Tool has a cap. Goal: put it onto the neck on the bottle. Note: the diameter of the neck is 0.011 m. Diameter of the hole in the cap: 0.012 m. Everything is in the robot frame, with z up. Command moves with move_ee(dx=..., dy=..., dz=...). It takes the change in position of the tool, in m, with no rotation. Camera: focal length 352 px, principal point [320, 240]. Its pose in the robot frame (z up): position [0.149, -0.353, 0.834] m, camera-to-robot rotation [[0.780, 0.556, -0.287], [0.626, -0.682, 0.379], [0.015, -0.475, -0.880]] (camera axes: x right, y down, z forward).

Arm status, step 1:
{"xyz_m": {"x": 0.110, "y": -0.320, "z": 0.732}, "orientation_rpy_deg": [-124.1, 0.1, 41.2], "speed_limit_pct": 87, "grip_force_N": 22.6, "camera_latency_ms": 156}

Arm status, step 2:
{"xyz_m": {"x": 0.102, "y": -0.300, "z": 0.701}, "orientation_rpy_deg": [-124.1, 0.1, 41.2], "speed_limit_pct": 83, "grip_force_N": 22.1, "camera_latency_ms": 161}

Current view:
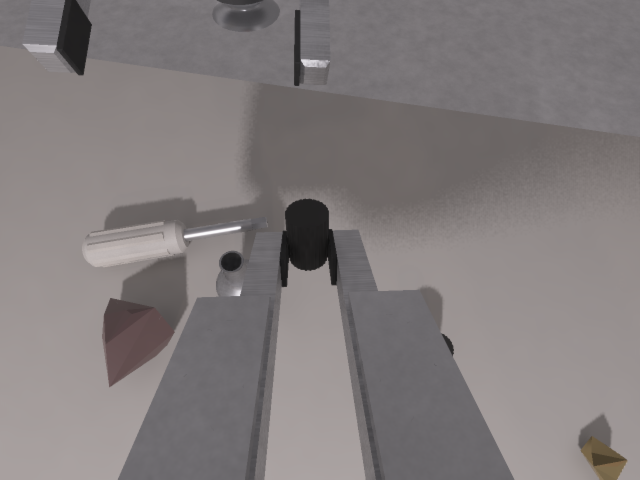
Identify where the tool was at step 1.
{"x": 0.110, "y": -0.320, "z": 0.732}
